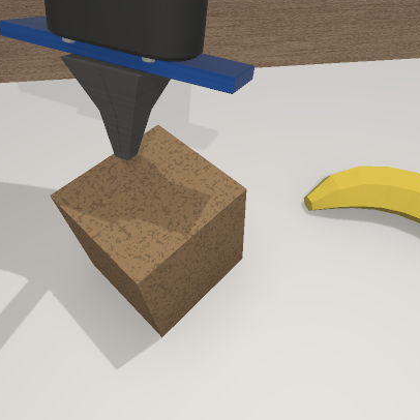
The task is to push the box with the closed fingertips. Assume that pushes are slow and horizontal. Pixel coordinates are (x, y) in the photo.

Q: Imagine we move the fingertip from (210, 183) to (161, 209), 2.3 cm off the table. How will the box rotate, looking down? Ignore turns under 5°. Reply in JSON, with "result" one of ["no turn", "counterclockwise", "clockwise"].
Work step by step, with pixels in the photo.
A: In the photo, it goes mostly left.
The center of mass is at (160, 231). Projected to the push's height, it's at (163, 245).
The push's line passes above the center of mass.
Pushing left, above the center of mass, turns it counterclockwise.
Answer: {"result": "counterclockwise"}
